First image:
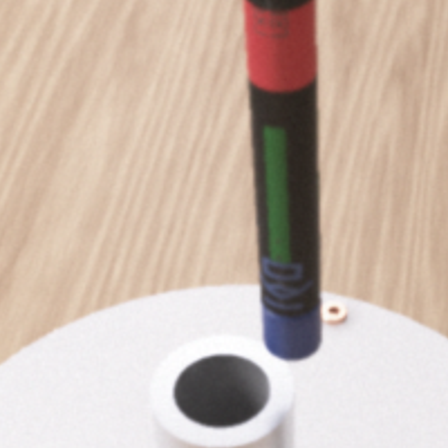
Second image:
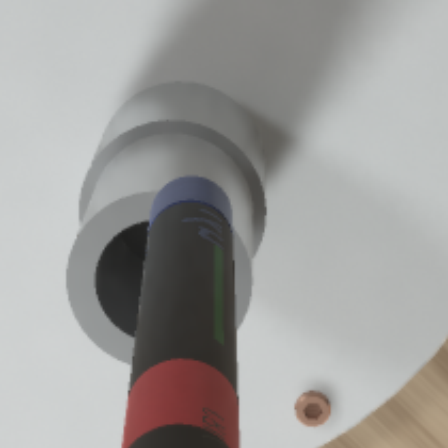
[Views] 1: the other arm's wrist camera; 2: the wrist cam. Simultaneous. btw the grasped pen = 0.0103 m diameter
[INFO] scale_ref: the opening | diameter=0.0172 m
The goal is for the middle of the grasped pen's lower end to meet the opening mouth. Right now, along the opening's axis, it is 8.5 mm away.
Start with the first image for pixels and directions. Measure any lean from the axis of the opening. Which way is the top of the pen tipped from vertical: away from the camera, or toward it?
toward
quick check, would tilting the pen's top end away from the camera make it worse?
no
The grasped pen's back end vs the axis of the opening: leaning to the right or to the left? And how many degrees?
1° left
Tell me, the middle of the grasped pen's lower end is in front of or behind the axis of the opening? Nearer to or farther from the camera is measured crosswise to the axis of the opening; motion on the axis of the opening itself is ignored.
behind
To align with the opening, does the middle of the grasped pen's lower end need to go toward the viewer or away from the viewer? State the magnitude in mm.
2.7 mm toward
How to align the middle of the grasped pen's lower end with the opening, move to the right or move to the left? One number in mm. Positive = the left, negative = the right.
12.4
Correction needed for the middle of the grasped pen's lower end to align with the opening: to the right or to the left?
left
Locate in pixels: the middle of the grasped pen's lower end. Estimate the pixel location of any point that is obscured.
(292, 342)
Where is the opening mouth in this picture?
(222, 389)
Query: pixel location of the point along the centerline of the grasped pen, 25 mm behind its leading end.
(288, 240)
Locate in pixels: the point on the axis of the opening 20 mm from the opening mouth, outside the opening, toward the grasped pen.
(217, 308)
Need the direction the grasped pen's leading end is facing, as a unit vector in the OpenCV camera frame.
[0.03, 0.75, 0.66]
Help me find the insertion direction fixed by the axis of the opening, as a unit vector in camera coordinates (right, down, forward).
[0.01, 0.78, 0.63]
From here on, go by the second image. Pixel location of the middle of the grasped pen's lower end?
(191, 213)
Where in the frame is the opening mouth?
(159, 282)
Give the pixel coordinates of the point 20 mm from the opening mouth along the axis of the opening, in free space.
(149, 330)
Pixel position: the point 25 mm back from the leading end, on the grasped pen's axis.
(188, 279)
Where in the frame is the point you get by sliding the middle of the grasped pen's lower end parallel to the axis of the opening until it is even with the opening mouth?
(194, 196)
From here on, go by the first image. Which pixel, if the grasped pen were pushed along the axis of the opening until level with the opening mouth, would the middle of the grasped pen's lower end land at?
(292, 375)
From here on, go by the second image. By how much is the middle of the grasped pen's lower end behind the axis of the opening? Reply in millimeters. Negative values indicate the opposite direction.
-12.4
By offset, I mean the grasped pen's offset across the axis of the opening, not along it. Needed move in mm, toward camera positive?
-12.4 mm
